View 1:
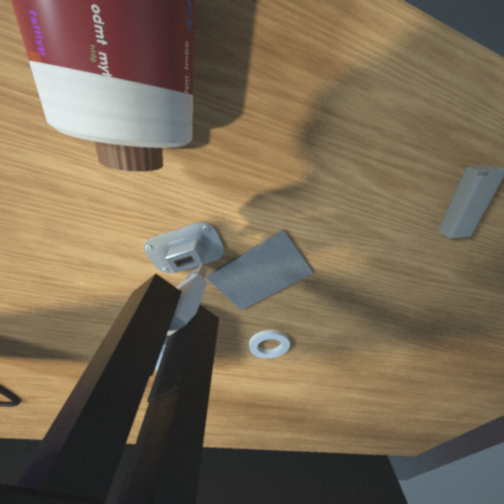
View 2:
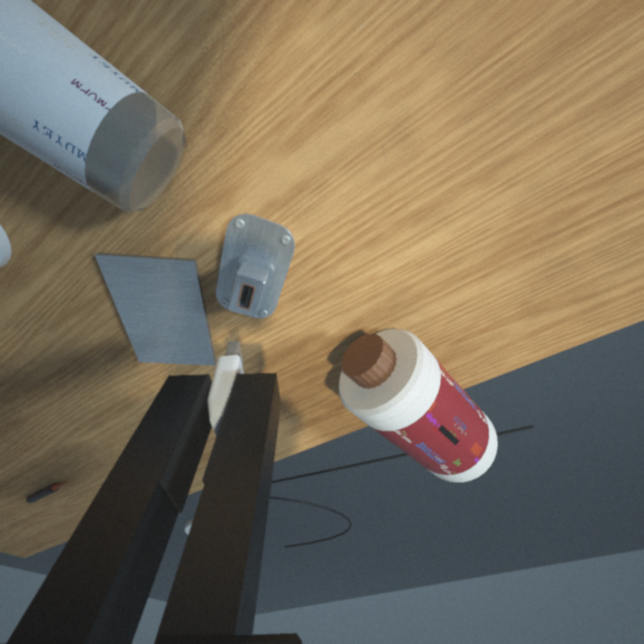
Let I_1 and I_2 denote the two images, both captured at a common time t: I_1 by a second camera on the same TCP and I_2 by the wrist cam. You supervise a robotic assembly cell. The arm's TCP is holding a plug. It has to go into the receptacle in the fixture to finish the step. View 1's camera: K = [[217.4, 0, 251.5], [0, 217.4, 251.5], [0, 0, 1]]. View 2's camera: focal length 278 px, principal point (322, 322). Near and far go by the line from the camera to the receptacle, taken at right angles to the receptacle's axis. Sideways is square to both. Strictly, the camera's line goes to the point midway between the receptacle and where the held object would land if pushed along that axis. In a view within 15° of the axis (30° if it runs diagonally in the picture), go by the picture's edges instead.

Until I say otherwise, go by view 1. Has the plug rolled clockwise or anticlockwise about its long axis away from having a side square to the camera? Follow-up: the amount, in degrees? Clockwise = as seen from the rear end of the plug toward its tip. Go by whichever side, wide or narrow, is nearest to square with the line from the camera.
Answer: 23° clockwise
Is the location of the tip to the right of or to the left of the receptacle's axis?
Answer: Right
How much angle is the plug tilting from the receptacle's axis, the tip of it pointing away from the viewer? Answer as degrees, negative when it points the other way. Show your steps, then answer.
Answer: If it were straight, the plug would be seen about 40° from end-on
It's seen about 38° from end-on
Its rear end leans 40 - 38 = 2° toward the viewer, so its tip points away from the viewer
Answer: +2
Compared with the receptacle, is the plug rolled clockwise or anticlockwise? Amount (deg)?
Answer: 21° anticlockwise
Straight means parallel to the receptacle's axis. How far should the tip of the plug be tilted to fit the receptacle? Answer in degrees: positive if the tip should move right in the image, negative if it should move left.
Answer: -7°
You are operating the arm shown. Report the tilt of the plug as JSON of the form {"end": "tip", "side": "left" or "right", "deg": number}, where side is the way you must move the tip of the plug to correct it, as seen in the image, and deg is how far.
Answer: {"end": "tip", "side": "left", "deg": 7}
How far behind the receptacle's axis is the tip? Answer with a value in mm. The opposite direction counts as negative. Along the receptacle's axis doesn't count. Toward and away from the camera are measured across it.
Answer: -12.1
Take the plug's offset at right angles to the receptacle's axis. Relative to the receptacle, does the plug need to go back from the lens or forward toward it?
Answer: Back from the lens, 12.1 mm.
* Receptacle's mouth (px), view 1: (184, 261)
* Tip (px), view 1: (197, 272)
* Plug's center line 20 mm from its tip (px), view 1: (186, 295)
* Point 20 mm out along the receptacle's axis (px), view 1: (176, 282)
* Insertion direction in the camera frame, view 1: [-0.05, -0.55, 0.83]
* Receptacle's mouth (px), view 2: (245, 297)
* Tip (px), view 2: (236, 351)
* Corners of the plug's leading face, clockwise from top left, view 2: (227, 341), (238, 340), (243, 361), (233, 362)
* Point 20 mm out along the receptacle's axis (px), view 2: (235, 321)
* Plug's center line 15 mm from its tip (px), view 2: (231, 376)
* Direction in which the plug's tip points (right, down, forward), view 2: [-0.14, -0.56, 0.82]
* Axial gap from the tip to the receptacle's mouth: 21.3 mm
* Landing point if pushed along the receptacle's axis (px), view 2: (246, 323)
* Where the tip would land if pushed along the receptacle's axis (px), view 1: (203, 251)
